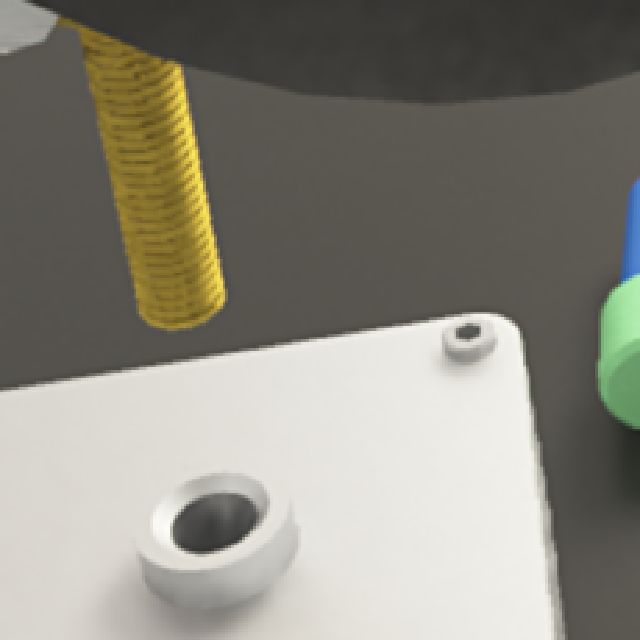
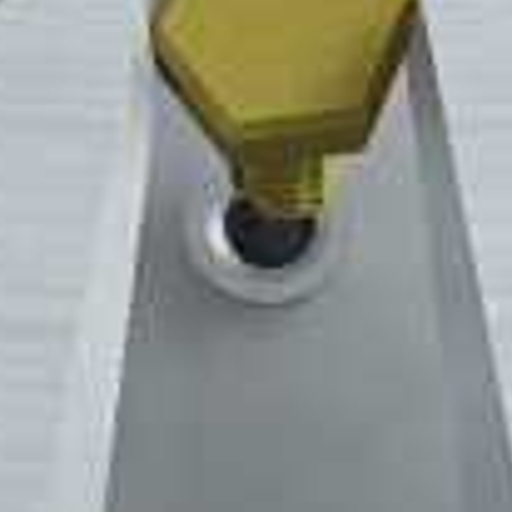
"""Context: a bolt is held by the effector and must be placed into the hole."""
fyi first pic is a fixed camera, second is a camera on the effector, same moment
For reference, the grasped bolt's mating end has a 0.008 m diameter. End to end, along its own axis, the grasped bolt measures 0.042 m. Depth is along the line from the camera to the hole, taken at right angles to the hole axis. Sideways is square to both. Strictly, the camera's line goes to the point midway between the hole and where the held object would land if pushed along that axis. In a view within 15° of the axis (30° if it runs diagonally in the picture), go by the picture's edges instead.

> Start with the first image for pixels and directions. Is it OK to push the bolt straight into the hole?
No. Tilt the bolt's top 2° to the left, pivoting on its bottom. Shift the bolt 2 mm to the left. Then push it straight in.
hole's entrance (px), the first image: (211, 512)
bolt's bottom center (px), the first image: (182, 304)
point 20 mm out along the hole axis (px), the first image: (170, 361)
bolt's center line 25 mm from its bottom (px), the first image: (137, 84)
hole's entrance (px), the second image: (269, 222)
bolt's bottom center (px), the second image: (283, 173)
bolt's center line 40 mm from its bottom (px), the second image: (283, 25)
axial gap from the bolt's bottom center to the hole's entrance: 26 mm
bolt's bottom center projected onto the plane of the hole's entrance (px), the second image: (294, 225)
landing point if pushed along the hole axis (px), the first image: (234, 503)
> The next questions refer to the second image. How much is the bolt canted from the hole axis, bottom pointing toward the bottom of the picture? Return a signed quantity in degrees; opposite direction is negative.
0
